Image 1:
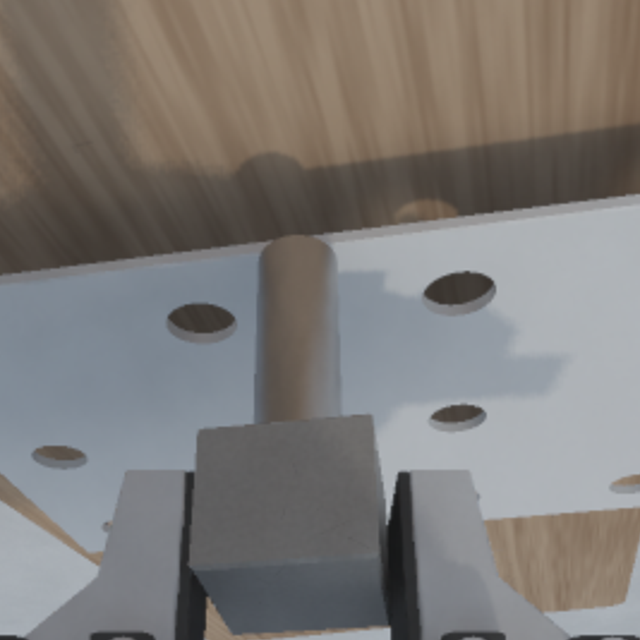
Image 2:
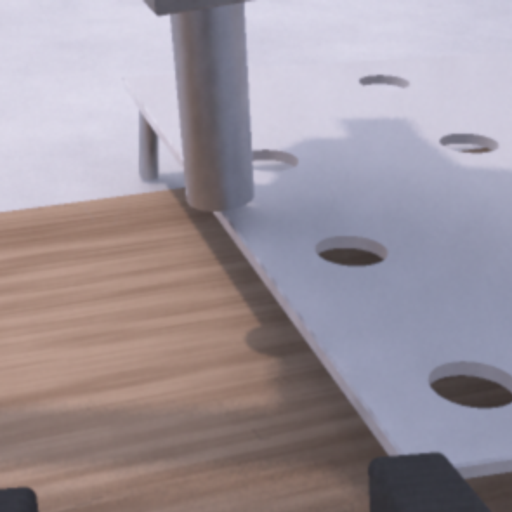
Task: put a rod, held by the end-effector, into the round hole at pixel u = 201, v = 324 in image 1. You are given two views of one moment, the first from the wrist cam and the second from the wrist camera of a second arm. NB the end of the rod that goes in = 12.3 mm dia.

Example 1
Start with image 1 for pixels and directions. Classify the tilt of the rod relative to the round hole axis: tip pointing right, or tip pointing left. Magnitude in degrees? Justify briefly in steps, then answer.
Tip at (297, 264)
50 mm back along its center line: (297, 557)
If it were straight, that would be at (308, 572)
The difference has a component of 12.8 px left
At about 7.71 px/mm, that's 12.8 / 7.71 = 1.7 mm
Its rear end leans asin(1.7 / 50) = 2° that way, so its tip points right
So: Right, 2 degrees
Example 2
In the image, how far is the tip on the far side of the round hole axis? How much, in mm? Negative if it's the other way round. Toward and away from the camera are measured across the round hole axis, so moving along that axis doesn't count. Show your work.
Image 1: tip at (297, 264), round hole at (201, 324)
Image 2: tip at (220, 196), round hole at (351, 250)
Let g be the gap along the axis, d the offset away from image 1's camera, and s the offset to the right in image 1
s ≈ 15.9 mm
In image 1 it looks -9.6 mm out along the axis: 0.82 g + 0.56 d - 0.03 s = -9.6
In image 2 it looks -24.3 mm across the axis (right is positive): 0.98 d - 0.22 s = -24.3
Solving: g = 3.4 mm, d = -21.2 mm
So: -21.2
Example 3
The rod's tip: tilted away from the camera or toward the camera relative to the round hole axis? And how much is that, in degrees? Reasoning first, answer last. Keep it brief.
Tip at (297, 264)
50 mm back along its center line: (297, 557)
If it were straight, that would be at (308, 572)
The difference has a component of 12.9 px toward the camera
At about 2.59 px/mm, that's 12.9 / 2.59 = 5.0 mm
Its rear end leans asin(5.0 / 50) = 6° that way, so its tip points away from the camera
So: Away, 6 degrees
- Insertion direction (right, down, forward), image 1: [-0.03, -0.91, 0.40]
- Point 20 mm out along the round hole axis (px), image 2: (363, 137)
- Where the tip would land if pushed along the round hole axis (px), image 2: (219, 215)
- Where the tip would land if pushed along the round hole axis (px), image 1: (297, 246)
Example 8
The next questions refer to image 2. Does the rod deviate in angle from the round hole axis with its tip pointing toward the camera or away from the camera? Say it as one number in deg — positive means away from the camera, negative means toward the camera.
3
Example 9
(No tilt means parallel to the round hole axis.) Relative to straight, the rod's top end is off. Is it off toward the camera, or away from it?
toward
